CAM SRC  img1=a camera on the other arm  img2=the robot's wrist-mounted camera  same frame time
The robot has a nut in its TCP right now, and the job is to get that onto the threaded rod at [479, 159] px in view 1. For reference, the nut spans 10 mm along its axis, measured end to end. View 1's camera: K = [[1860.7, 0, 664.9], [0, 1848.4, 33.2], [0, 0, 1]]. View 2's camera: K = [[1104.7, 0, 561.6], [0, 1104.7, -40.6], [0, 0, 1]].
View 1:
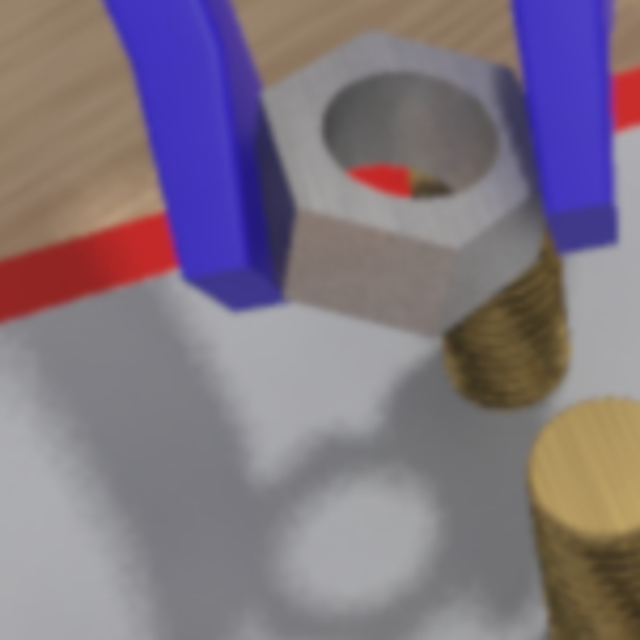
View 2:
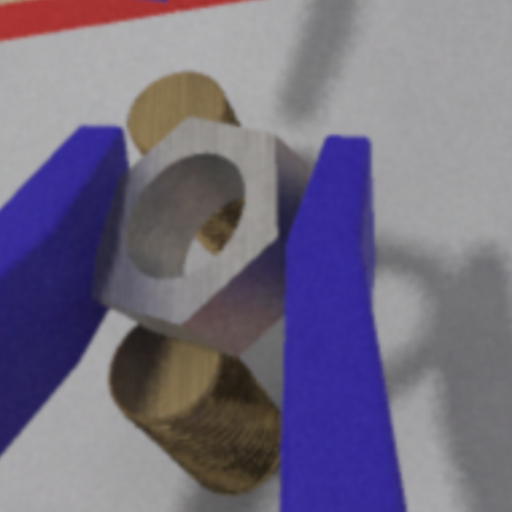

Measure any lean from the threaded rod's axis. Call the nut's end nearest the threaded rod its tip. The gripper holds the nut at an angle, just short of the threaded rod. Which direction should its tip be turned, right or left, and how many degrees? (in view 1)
Right, 15 degrees
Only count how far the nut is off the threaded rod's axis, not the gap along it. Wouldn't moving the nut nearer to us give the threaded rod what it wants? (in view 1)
No
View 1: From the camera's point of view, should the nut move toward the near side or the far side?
Toward the far side.
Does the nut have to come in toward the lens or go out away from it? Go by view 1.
out
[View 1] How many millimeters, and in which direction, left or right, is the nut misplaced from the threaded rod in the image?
7.5 mm, left
